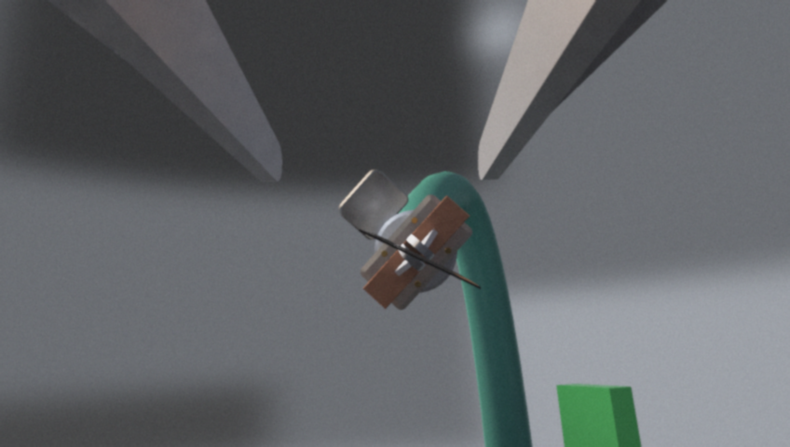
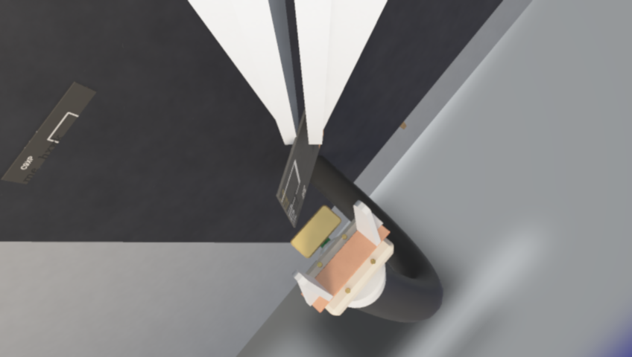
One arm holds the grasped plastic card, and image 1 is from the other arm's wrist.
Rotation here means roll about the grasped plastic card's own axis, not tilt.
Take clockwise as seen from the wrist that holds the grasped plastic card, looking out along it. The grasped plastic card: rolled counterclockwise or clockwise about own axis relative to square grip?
clockwise
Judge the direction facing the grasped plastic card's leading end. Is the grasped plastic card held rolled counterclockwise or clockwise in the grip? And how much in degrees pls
17 degrees counterclockwise
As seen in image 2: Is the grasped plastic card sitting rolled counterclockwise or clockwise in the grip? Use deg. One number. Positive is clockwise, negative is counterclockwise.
17
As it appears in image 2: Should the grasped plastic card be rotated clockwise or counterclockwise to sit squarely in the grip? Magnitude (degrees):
17 degrees counterclockwise
